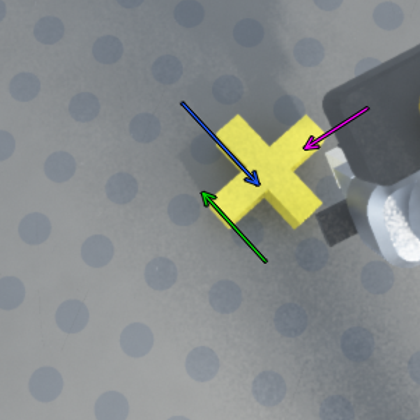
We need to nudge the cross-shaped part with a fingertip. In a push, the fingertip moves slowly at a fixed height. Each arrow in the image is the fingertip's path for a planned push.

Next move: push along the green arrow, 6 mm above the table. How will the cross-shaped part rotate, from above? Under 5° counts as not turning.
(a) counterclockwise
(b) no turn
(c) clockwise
c
